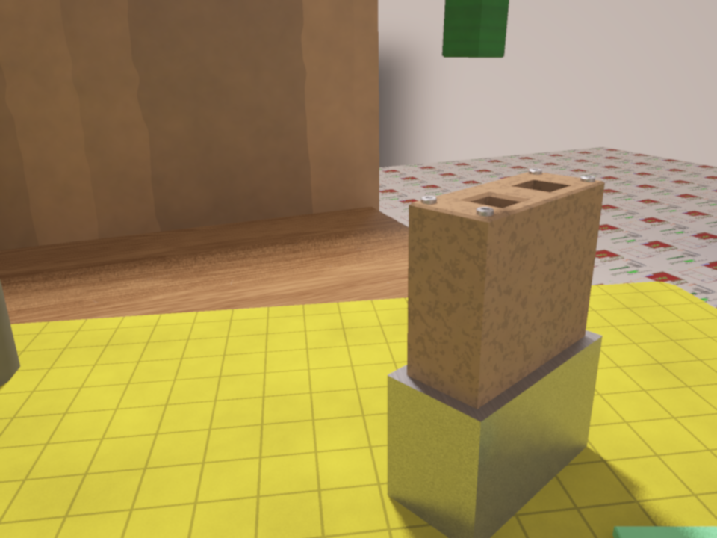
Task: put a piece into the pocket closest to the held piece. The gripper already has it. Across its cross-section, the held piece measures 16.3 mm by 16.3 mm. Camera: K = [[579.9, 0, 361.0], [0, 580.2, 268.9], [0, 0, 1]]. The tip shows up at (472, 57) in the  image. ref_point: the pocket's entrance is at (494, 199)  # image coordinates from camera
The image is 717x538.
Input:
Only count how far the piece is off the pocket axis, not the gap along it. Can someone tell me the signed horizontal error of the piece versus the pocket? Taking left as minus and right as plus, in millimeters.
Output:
-11 mm

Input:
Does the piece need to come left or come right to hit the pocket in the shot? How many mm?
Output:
Right, 11 mm

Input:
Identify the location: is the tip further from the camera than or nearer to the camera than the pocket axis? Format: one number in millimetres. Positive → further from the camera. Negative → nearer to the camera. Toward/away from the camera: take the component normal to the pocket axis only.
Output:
3
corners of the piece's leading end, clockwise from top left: (444, 57), (468, 57), (501, 58), (477, 57)
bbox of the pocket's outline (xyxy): [463, 192, 525, 207]
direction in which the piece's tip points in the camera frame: [-0.01, 0.94, 0.35]
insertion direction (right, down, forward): [0.02, 0.94, 0.35]
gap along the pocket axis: 52 mm
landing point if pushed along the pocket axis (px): (466, 197)
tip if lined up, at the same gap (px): (503, 57)
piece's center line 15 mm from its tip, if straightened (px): (475, 13)
